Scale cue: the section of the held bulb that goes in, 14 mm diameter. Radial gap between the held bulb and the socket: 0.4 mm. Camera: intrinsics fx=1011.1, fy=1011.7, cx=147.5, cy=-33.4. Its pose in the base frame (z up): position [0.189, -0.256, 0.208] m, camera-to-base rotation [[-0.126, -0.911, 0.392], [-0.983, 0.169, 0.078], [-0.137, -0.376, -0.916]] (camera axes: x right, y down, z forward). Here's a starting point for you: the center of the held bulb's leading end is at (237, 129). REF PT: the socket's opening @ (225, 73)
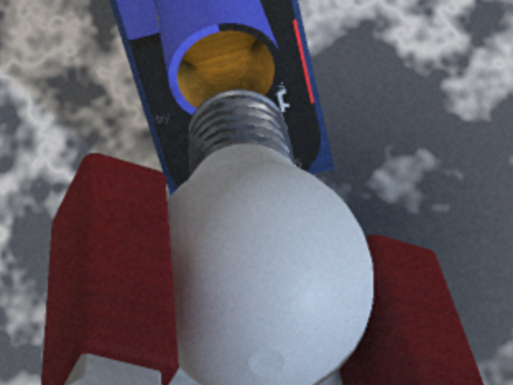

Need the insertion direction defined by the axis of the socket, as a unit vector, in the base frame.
[0.76, 0.07, -0.65]
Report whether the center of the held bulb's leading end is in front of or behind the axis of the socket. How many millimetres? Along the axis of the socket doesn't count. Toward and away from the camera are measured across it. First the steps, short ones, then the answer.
Leading end at (237, 129), socket at (225, 73)
Gap along the axis ≈ 13.5 mm
Pushed straight in, it lands at (223, 78)
Its miss has a component of 3.9 px away from the viewer
Scale that way ≈ 5.59 px/mm
Offset = 3.9 / 5.59 = 0.7 mm
Answer: Behind, 0.7 mm
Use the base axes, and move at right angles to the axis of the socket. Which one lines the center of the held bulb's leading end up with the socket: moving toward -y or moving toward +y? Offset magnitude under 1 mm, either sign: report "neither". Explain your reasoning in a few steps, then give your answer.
Move to the right ≈ 0.6 mm, along [0.11, -0.99, 0.01]
Move away from the viewer ≈ -0.7 mm, along [-0.65, -0.08, -0.76]
y: 0.6 × -0.99 + -0.7 × -0.08 = -0.5 mm
Answer: neither
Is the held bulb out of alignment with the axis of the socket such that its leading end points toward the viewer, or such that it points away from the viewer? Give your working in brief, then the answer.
If it were straight, the held bulb would be seen about 36° from end-on
It's seen about 33° from end-on
Its back end leans 36 - 33 = 3° toward the viewer, so its leading end points away from the viewer
Answer: Away
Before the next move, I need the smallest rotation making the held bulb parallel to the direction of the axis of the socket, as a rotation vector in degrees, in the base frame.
[3, -3, 3]
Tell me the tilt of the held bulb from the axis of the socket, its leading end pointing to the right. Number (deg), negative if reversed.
4
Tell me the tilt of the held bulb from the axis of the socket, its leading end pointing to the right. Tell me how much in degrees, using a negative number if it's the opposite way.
4
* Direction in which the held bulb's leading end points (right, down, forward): [0.01, -0.40, 0.92]
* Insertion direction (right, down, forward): [-0.08, -0.43, 0.90]
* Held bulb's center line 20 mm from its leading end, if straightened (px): (263, 224)
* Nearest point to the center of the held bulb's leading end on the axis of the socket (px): (240, 124)
